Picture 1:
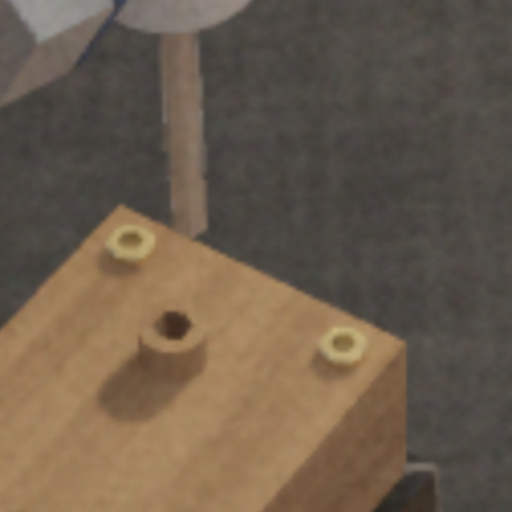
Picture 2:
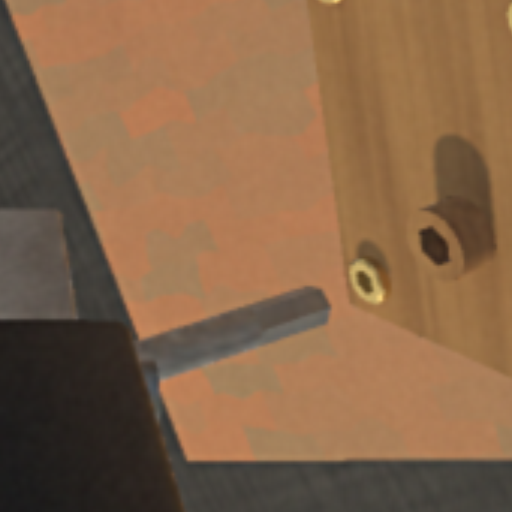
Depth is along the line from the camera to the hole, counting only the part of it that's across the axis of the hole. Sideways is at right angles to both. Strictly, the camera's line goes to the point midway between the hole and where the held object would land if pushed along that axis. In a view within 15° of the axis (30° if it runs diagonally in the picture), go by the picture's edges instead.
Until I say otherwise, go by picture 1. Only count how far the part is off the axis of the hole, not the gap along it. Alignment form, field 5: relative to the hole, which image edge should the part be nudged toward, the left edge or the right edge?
Left edge
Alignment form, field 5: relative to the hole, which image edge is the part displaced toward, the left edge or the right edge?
Right edge
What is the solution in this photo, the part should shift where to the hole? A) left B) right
A
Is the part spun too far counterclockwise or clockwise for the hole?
Clockwise
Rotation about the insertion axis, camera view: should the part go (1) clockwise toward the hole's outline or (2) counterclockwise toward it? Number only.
2
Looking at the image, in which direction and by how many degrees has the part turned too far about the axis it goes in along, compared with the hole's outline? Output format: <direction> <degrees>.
clockwise 20
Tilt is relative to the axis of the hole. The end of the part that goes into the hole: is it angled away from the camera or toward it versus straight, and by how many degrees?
Away from the camera, 4°
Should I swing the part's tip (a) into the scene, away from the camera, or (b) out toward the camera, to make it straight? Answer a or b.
b
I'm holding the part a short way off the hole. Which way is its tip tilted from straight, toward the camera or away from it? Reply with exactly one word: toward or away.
away
